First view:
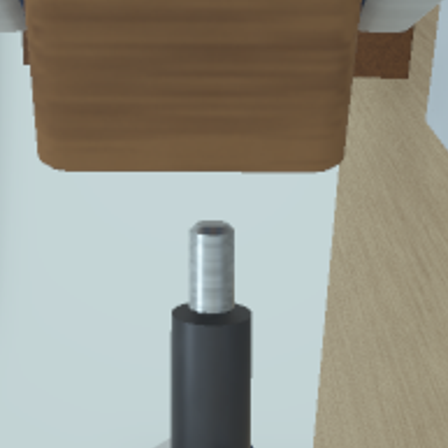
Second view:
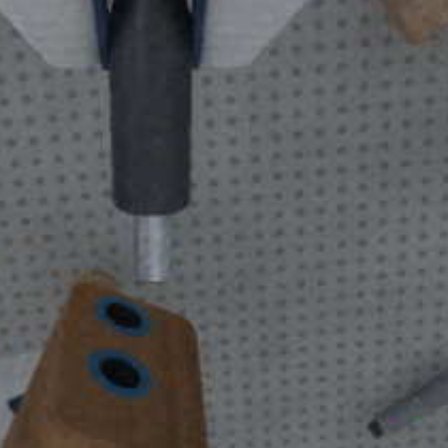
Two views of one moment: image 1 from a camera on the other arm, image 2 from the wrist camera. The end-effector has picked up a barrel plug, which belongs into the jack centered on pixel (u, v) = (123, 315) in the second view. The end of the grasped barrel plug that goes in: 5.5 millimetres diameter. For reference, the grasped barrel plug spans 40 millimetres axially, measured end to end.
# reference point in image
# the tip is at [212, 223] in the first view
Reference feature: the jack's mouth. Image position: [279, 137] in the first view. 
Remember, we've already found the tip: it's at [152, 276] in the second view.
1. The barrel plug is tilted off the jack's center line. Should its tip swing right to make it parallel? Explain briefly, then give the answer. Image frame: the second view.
Tip at [152, 276]
30 mm back along its center line: [150, 50]
If it were straight, that would be at [251, 70]
The difference has a component of 98.7 px left
At about 8.51 px/mm, that's 98.7 / 8.51 = 11.6 mm
Its tail end leans asin(11.6 / 30) = 23° that way, so its tip points right
So: No

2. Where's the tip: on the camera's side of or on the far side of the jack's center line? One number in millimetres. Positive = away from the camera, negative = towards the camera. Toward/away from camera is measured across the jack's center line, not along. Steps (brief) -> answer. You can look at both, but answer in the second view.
The second view: tip at [152, 276], jack at [123, 315]
The first view: tip at [212, 223], jack at [279, 137]
Let g be the gap along the axis, d the offset away from the second view's camera, and s the offset to the right in the second view
s ≈ 1.2 mm
In the second view it looks 6.2 mm out along the axis: 0.86 g + 0.52 d = 6.2
In the first view it looks -7.3 mm across the axis (right is positive): 0.94 d - 0.35 s = -7.3
Solving: g = 11.6 mm, d = -7.3 mm
So: -7.3
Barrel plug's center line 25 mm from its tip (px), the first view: [210, 423]
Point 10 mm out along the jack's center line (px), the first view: [274, 210]
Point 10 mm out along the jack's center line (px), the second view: [150, 259]
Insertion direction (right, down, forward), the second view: [-0.39, 0.86, 0.33]
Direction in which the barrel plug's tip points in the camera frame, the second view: [0.01, 0.94, 0.35]
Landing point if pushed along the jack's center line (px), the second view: [118, 345]
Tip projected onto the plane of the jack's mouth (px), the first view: [214, 139]

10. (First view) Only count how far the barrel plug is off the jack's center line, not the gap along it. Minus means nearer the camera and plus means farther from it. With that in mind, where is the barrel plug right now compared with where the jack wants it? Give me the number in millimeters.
-1.1 mm

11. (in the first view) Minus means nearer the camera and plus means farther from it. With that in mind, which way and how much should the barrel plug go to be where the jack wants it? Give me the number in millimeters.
+1.1 mm

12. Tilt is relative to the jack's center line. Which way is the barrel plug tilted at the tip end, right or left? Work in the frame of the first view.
Left

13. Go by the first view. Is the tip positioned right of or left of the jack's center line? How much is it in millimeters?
Left, 7.4 mm

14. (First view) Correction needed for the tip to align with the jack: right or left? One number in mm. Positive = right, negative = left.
7.4
